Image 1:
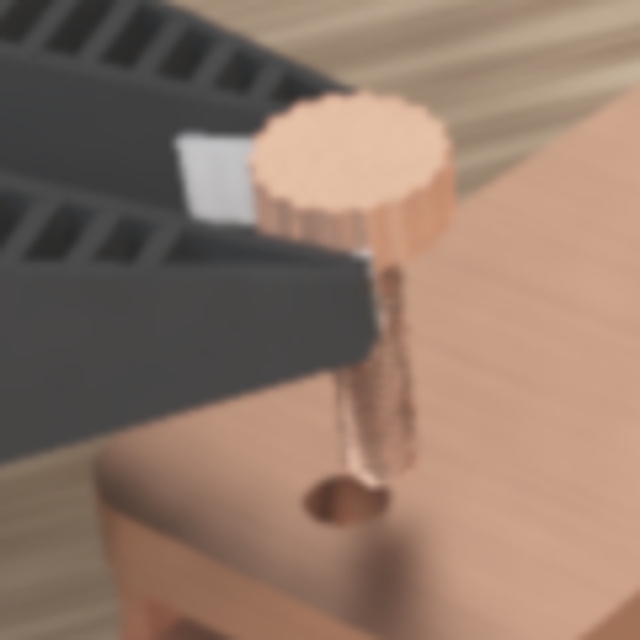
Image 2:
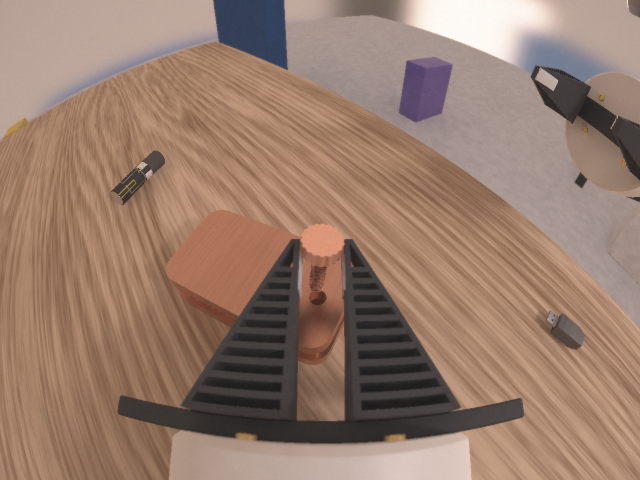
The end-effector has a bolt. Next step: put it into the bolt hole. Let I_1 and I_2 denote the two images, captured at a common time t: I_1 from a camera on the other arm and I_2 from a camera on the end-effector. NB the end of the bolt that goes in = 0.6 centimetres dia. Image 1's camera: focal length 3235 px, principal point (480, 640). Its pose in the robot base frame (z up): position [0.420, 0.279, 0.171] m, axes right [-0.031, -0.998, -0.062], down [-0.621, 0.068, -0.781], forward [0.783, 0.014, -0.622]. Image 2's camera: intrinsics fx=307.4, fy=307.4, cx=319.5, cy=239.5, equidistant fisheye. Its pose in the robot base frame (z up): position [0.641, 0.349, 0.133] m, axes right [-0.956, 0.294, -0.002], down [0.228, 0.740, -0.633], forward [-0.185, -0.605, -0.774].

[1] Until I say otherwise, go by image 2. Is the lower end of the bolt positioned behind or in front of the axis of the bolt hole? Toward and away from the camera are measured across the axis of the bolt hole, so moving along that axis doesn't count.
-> behind
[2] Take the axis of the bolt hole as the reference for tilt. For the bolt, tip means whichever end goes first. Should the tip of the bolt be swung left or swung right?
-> It should be swung right.
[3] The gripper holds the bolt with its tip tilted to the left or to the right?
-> The tip is tilted to the left.
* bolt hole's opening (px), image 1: (347, 499)
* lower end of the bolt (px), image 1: (381, 460)
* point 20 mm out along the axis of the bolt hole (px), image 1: (323, 281)
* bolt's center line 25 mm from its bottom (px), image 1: (353, 195)
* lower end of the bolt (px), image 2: (316, 286)
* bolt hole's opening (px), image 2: (317, 297)
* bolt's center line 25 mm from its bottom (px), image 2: (321, 246)
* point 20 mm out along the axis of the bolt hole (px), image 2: (317, 270)
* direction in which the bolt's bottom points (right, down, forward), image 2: [-0.08, 0.65, 0.75]
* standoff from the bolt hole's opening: 0.004 m
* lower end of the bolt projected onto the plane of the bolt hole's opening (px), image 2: (316, 291)
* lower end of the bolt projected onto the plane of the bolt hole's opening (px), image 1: (385, 499)
